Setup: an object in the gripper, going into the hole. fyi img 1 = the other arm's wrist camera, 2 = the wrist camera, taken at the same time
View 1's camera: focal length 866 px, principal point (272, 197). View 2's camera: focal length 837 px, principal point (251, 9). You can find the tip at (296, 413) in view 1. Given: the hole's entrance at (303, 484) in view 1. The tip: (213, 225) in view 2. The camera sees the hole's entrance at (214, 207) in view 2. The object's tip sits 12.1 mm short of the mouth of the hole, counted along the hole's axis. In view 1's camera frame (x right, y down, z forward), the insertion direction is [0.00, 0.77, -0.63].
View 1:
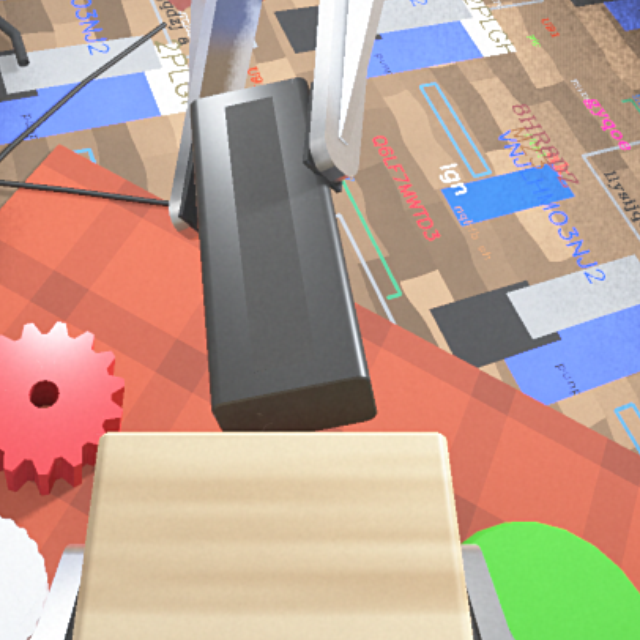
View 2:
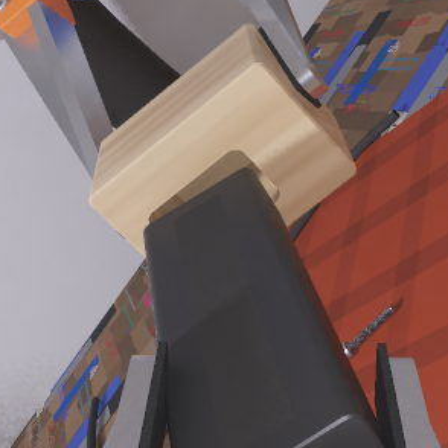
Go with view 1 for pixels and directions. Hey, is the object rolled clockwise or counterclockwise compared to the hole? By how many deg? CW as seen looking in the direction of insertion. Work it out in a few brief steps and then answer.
Across its tip, its midline runs from (219, 428) to (374, 398)
Matched to the hole, that would run from (217, 422) to (374, 405)
So it's rolled about 11° clockwise
So: 11° clockwise
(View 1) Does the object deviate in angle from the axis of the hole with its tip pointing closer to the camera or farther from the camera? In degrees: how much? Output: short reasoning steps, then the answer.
Tip at (296, 413)
50 mm back along its center line: (267, 206)
If it were straight, that would be at (292, 200)
The difference has a component of 4.8 px farther from the camera
At about 2.88 px/mm, that's 4.8 / 2.88 = 1.7 mm
Its rear end leans asin(1.7 / 50) = 2° that way, so its tip points closer to the camera
So: 2° closer
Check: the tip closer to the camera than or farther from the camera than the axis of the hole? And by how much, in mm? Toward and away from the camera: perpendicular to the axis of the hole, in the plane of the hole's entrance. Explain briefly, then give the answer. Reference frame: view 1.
View 1: tip at (296, 413), hole at (303, 484)
View 2: tip at (213, 225), hole at (214, 207)
Let g be the gap along the axis, d the offset away from view 1's camera, and s the offset to the right in view 1
s ≈ -0.9 mm
In view 1 it looks 12.2 mm out along the axis: 0.93 g - 0.36 d = 12.2
In view 2 it looks 3.9 mm out along the axis: 0.49 g + 0.71 d + 0.5 s = 3.9
Solving: g = 12.2 mm, d = -2.3 mm
So: 2.3 mm closer
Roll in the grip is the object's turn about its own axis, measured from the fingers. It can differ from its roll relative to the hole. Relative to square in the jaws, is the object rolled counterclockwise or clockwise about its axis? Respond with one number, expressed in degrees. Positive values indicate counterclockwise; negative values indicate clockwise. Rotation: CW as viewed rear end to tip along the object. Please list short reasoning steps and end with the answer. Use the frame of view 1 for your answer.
Across its tip, its midline runs from (219, 428) to (374, 398)
Square in the fingers, that would run from (237, 443) to (360, 382)
So it's rolled about 29° counterclockwise
So: 29
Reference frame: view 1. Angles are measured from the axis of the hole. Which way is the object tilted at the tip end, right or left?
Right
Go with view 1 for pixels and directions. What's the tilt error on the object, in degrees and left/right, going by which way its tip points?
6° right
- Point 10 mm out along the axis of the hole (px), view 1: (302, 430)
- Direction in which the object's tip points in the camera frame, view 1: [0.11, 0.74, -0.66]
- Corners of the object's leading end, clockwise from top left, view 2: (138, 229), (248, 162), (285, 220), (177, 286)
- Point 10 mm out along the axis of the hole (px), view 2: (215, 229)
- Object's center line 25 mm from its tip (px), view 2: (230, 285)
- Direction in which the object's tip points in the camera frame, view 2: [-0.19, -0.24, 0.95]
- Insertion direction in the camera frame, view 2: [-0.08, -0.28, 0.96]
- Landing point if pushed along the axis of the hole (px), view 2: (211, 198)
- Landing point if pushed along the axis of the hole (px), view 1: (297, 479)
